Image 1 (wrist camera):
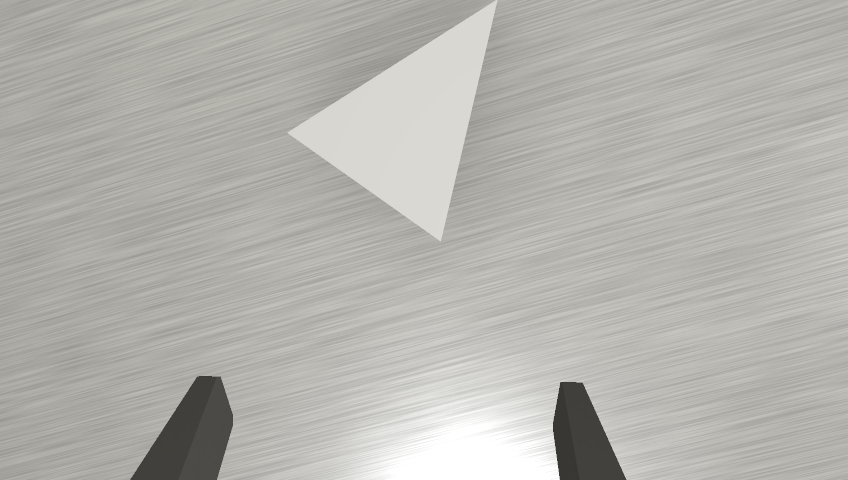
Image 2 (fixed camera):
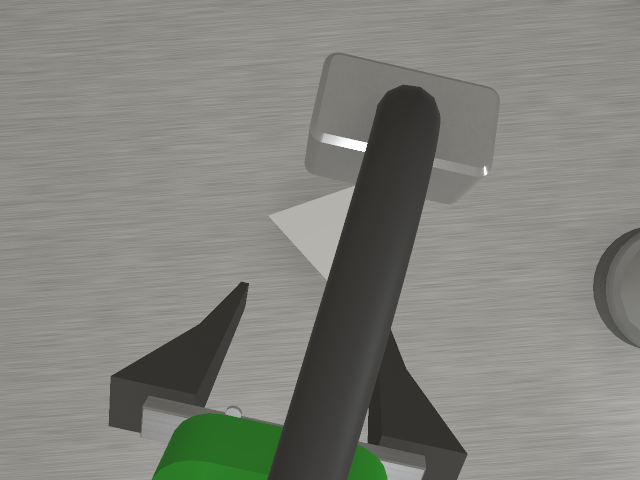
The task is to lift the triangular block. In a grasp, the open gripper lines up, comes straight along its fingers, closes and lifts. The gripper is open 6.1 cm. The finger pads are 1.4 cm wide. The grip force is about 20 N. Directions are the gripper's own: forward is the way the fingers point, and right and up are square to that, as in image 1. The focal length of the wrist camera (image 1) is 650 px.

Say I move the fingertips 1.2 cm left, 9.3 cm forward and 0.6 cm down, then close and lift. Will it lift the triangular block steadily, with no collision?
No

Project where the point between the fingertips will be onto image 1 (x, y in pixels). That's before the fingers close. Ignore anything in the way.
(375, 161)

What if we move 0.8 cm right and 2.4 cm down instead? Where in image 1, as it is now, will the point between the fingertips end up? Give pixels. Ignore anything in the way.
(435, 473)

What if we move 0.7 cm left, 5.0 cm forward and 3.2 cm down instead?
(382, 324)
